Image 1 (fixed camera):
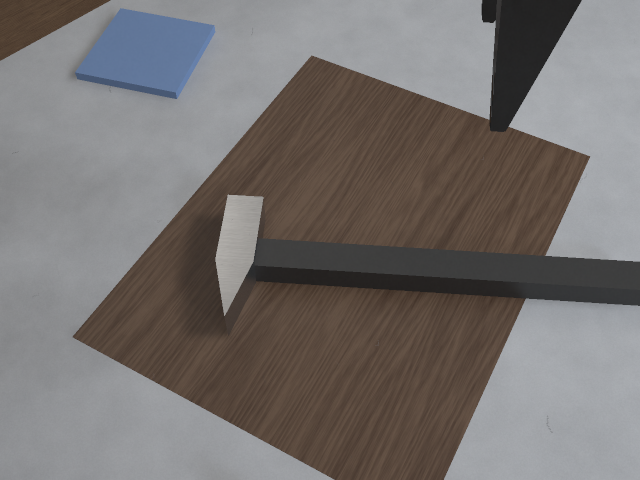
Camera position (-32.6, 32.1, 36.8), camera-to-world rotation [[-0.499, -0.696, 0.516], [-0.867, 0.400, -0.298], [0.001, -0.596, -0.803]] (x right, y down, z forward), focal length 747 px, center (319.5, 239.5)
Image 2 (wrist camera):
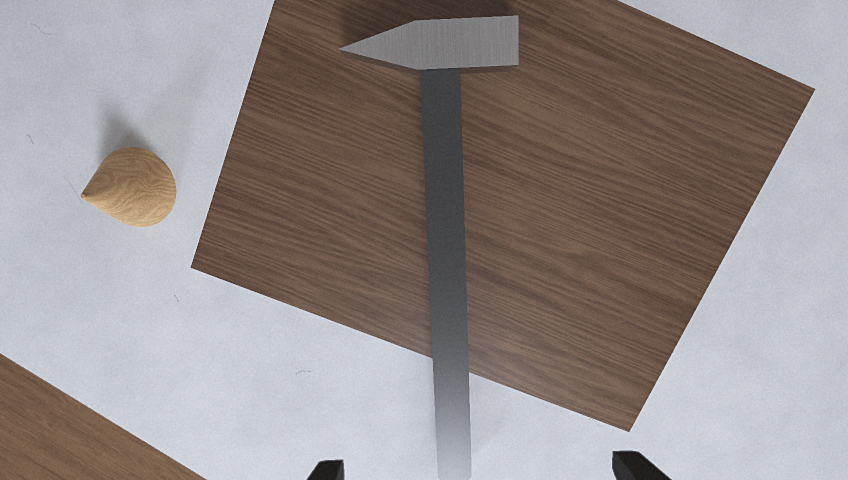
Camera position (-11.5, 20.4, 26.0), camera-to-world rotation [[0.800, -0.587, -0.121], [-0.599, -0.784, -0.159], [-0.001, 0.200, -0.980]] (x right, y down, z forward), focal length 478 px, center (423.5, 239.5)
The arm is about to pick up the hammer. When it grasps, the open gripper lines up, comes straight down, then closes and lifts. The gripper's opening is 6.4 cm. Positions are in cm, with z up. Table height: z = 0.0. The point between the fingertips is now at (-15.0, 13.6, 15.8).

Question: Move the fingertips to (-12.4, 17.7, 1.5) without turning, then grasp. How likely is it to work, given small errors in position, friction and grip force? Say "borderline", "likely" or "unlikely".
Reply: borderline

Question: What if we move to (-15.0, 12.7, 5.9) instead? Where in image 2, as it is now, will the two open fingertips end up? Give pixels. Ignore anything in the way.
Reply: (393, 334) and (537, 329)

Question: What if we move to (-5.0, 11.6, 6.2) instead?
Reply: (598, 221) and (752, 216)

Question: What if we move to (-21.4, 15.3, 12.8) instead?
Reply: (165, 474) and (369, 467)

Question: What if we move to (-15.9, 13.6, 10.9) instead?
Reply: (347, 385) and (534, 379)
